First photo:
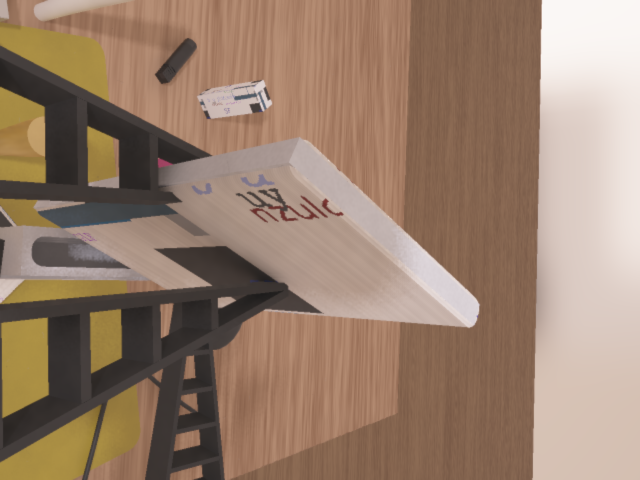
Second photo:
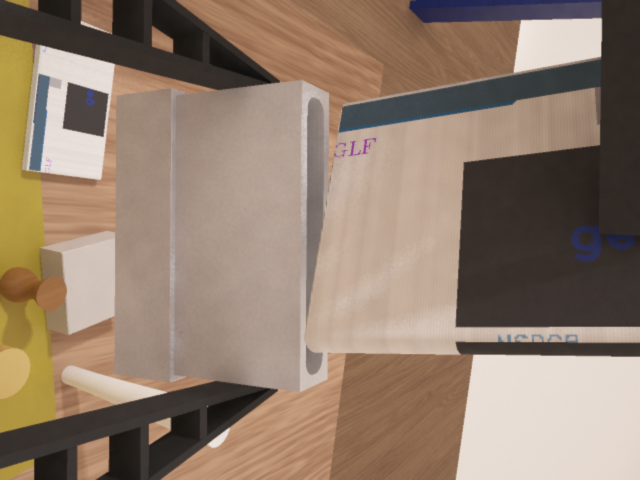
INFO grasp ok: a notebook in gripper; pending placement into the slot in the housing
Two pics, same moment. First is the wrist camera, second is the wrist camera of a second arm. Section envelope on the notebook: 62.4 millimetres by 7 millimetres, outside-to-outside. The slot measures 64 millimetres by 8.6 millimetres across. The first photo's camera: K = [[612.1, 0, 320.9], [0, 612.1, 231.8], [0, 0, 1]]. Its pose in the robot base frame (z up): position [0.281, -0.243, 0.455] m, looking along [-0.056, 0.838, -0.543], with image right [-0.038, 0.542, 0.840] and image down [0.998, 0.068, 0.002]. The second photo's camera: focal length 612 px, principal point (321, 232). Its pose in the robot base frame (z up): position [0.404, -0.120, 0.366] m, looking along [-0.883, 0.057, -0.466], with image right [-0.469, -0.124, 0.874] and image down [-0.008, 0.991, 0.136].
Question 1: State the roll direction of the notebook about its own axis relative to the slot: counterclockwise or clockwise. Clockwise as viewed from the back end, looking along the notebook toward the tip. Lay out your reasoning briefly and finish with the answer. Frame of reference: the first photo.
Across its tip, its midline runs from (123, 262) to (132, 246)
Matched to the slot, that would run from (127, 263) to (128, 245)
So it's rolled about 27° clockwise
So: clockwise
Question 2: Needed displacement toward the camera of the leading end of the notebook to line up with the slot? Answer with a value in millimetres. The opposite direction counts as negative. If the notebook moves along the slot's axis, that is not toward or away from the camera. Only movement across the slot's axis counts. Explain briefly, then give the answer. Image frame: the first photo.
The first photo: tip at (128, 254), slot at (132, 255)
The second photo: tip at (329, 218), slot at (315, 235)
Let g be the gap along the axis, d the offset away from the first photo's camera, and s the offset downward in the first photo
s ≈ -0.3 mm
In the first photo it looks -1.3 mm out along the axis: 0.54 g + 0.84 d = -1.3
In the second photo it looks 3.4 mm out along the axis: 0.89 g + 0.02 d - 0.45 s = 3.4
Solving: g = 3.8 mm, d = -4.0 mm
So: -4.0
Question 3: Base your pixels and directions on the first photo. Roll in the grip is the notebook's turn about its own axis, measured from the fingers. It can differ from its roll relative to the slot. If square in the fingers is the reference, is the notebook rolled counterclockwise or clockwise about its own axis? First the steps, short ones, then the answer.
Across its tip, its midline runs from (123, 262) to (132, 246)
Square in the fingers, that would run from (128, 263) to (127, 244)
So it's rolled about 31° clockwise
So: clockwise
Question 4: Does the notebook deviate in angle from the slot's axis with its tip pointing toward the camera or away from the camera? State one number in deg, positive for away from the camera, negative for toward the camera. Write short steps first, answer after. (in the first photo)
If it were straight, the notebook would be seen about 32° from end-on
It's seen about 28° from end-on
Its back end leans 32 - 28 = 4° toward the camera, so its tip points away from the camera
So: +4
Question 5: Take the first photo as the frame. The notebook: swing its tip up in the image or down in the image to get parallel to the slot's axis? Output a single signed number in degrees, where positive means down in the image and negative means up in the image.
0
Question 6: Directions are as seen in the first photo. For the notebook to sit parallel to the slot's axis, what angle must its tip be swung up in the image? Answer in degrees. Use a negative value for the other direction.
0
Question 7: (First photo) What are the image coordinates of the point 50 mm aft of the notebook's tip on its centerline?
(223, 251)
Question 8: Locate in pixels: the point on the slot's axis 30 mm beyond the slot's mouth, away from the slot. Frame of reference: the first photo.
(190, 254)
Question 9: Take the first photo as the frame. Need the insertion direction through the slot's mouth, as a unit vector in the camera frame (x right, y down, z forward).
[-0.76, 0.03, 0.65]
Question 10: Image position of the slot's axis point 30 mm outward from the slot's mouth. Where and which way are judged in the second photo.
(442, 236)
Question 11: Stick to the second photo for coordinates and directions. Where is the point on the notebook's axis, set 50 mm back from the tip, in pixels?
(562, 196)
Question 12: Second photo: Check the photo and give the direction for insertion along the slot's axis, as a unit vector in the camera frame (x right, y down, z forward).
[-0.89, 0.00, 0.45]
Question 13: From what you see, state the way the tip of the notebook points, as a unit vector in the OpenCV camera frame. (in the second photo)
[-0.89, 0.07, 0.44]
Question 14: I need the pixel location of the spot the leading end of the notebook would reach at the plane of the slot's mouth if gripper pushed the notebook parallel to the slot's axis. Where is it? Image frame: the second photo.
(315, 218)
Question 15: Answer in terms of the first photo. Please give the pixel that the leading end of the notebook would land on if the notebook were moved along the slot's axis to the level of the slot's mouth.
(121, 254)
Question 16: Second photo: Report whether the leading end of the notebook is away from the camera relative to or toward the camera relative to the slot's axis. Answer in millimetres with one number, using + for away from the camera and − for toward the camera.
+0.2
